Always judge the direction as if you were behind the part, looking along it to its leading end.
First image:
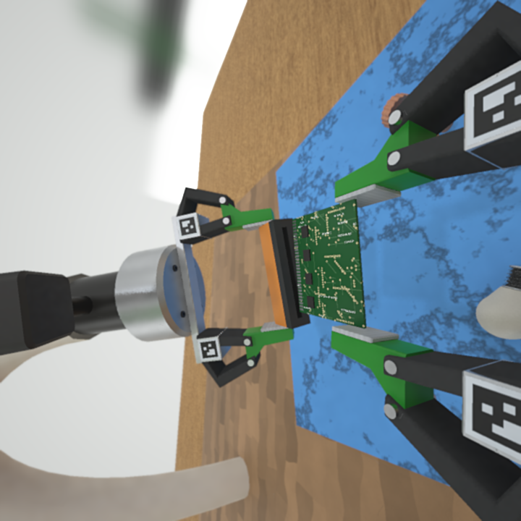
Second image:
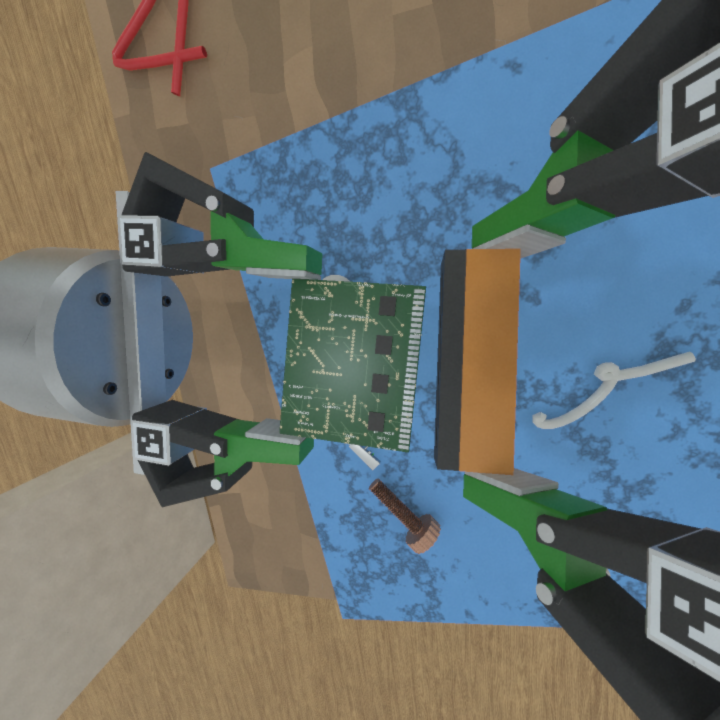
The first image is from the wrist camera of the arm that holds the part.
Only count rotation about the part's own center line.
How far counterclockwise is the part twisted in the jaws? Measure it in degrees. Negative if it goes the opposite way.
8
